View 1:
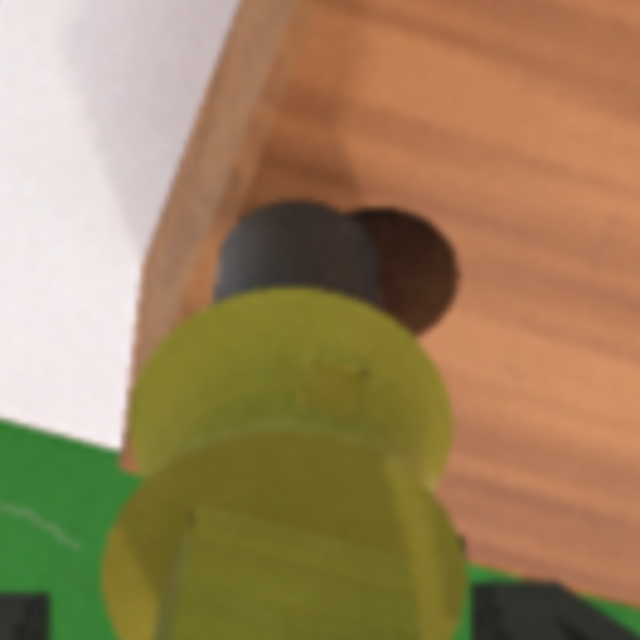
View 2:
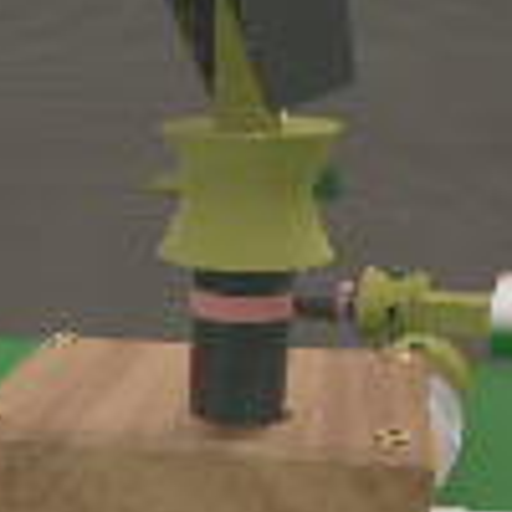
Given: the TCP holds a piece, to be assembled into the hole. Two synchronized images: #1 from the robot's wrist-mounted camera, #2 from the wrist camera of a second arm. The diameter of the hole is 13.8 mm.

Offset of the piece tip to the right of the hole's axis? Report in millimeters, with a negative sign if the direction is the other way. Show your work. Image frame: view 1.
Tip at (297, 266), hole at (377, 278)
Gap along the axis ≈ 2.3 mm
Pushed straight in, it lands at (297, 251)
Its miss has a component of 78.1 px left
Scale that way ≈ 11.97 px/mm
Offset = 78.1 / 11.97 = 6.5 mm
Answer: -6.5

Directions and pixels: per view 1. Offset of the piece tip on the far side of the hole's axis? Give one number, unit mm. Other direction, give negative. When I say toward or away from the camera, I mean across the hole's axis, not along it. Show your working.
View 1: tip at (297, 266), hole at (377, 278)
View 2: tip at (236, 412), hole at (242, 413)
Let g be the gap along the axis, d the offset away from view 1's camera, and s the offset to the right in view 1
s ≈ -6.5 mm
In view 1 it looks -1.7 mm out along the axis: 0.52 g + 0.85 d + 0.03 s = -1.7
In view 2 it looks 0.2 mm out along the axis: 0.96 g + 0.08 d + 0.26 s = 0.2
Solving: g = 2.2 mm, d = -3.1 mm
Answer: -3.1

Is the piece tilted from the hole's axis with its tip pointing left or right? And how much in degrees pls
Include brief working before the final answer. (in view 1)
Tip at (297, 266)
30 mm back along its center line: (288, 497)
If it were straight, that would be at (305, 497)
The difference has a component of 17.8 px left
At about 14.83 px/mm, that's 17.8 / 14.83 = 1.2 mm
Its tail end leans asin(1.2 / 30) = 2° that way, so its tip points right
Answer: 2° right
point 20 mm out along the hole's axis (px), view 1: (392, 420)
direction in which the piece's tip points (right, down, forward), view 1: [0.01, -0.36, 0.93]
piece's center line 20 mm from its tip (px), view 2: (243, 269)
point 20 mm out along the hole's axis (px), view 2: (249, 275)
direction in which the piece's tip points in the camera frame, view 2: [0.01, 0.92, 0.38]
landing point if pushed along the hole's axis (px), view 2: (235, 427)
